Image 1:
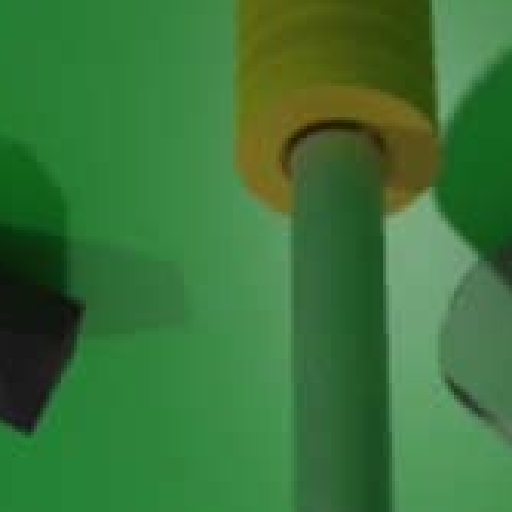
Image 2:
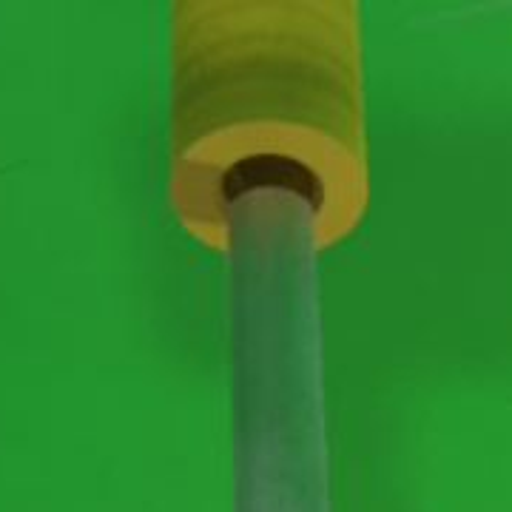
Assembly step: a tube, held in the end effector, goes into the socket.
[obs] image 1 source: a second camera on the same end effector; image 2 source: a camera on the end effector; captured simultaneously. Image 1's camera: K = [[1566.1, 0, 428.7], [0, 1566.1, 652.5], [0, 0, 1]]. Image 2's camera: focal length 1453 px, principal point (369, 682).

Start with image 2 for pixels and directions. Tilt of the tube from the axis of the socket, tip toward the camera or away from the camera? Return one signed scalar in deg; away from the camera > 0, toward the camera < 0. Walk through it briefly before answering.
Tip at (270, 216)
20 mm back along its center line: (276, 396)
If it were straight, that would be at (274, 397)
The difference has a component of 0.2 px toward the camera
At about 6.32 px/mm, that's 0.2 / 6.32 = 0.0 mm
Its back end leans asin(0.0 / 20) = 0° that way
Answer: 0

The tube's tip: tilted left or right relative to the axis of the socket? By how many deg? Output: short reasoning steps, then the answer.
Tip at (270, 216)
20 mm back along its center line: (276, 396)
If it were straight, that would be at (274, 397)
The difference has a component of 2.1 px right
At about 11.26 px/mm, that's 2.1 / 11.26 = 0.2 mm
Its back end leans asin(0.2 / 20) = 1° that way, so its tip points left
Answer: left, 1 degree

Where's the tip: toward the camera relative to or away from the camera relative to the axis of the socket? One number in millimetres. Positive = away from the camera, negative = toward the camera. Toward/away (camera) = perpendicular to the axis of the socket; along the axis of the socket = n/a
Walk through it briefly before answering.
Image 2: tip at (270, 216), socket at (268, 194)
Image 1: tip at (337, 161), socket at (338, 159)
Let g be the gap along the axis, d the offset away from image 2's camera, and s the offset to the right in image 2
s ≈ 0.1 mm
In image 2 it looks 2.0 mm out along the axis: 0.76 g + 0.66 d = 2.0
In image 1 it looks 0.2 mm out along the axis: 0.77 g - 0.64 d - 0.01 s = 0.2
Solving: g = 1.4 mm, d = 1.4 mm
Answer: +1.4

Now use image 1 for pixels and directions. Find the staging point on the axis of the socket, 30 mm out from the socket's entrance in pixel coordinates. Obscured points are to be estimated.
(346, 453)

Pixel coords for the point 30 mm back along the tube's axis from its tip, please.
(342, 459)

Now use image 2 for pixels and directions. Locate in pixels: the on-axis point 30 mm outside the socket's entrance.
(275, 472)

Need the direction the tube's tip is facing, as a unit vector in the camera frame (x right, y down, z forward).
[-0.06, -0.92, 0.38]

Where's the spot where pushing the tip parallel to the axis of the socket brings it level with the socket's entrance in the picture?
(270, 204)

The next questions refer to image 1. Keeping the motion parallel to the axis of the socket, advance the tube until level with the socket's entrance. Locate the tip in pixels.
(336, 148)

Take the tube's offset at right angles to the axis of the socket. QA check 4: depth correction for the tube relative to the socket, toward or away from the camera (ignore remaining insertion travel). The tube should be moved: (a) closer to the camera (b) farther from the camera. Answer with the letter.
b

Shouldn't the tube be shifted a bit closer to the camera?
No
